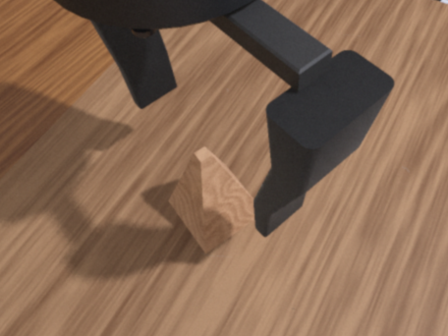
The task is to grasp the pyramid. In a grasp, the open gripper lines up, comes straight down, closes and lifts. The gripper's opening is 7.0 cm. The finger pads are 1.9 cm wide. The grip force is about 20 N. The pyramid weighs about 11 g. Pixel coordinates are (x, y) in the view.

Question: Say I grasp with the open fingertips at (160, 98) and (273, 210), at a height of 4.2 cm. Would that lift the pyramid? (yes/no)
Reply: yes
